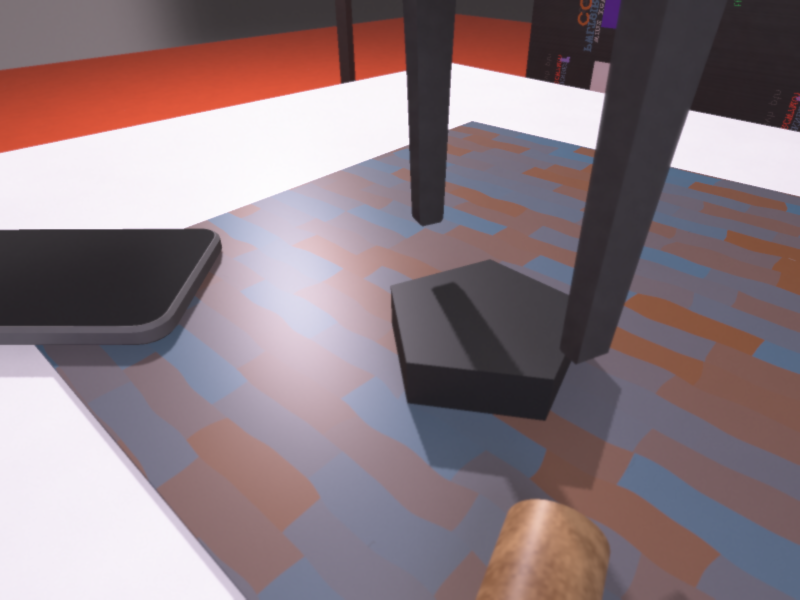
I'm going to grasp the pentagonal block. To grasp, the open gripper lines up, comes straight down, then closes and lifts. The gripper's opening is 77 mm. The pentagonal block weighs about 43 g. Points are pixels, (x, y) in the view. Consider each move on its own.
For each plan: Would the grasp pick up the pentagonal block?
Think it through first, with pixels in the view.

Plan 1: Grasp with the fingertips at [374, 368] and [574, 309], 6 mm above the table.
Way in: clear.
The fingers overlap it by 11 mm from their tips.
Width at the pads: 61 mm
Once gripped, the pads press on it about 20° from head-on.
Weight: about 43 g
Center of mass: [482, 332], 1 mm horizontally from the middle of where it's gripped
The pads can hold that.
Answer: Yes.

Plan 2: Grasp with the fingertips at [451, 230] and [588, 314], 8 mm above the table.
Way in: clear.
Between the pads: nothing. They close 1 mm to the side of it.
Answer: No.

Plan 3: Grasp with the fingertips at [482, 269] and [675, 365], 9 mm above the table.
Way in: clear.
The fingers overlap it by 8 mm from their tips.
They meet a corner or a slope.
That's too steep for friction to hold.
Answer: No.

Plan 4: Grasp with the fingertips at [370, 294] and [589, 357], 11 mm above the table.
Way in: clear.
The fingers overlap it by 6 mm from their tips.
Width at the pads: 62 mm
Once gripped, the pads press on it head-on.
Weight: about 43 g
Center of mass: [482, 332], 2 mm horizontally from the middle of where it's gripped
The pads can hold that.
Answer: Yes.

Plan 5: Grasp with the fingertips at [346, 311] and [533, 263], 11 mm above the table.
Way in: clear.
The fingers overlap it by 6 mm from their tips.
Width at the pads: 44 mm
Once gripped, the pads press on it about 20° from head-on.
Weight: about 43 g
Center of mass: [482, 332], 27 mm horizontally from the middle of where it's gripped
The pads can hold that.
Answer: Yes.
